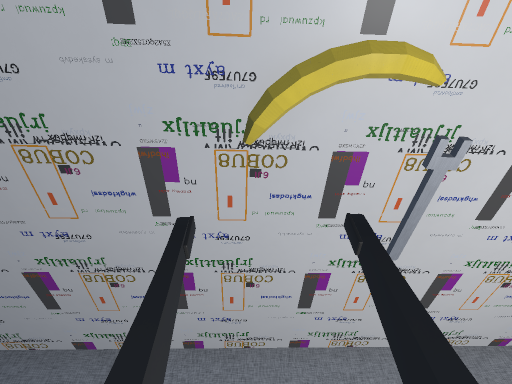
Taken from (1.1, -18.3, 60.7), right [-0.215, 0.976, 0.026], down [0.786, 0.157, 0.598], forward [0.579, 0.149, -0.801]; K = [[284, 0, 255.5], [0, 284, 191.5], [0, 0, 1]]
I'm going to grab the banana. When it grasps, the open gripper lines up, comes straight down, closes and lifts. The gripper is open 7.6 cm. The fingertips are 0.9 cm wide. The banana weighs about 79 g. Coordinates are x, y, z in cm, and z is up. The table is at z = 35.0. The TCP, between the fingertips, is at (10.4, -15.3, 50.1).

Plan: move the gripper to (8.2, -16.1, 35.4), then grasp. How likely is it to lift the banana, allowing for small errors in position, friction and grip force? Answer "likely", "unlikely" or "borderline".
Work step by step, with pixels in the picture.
Open fingertips: (211, 87) and (298, 86)
Their height above the table: 0.4 cm
Way in: a finger hits the banana at (307, 89).
Answer: unlikely
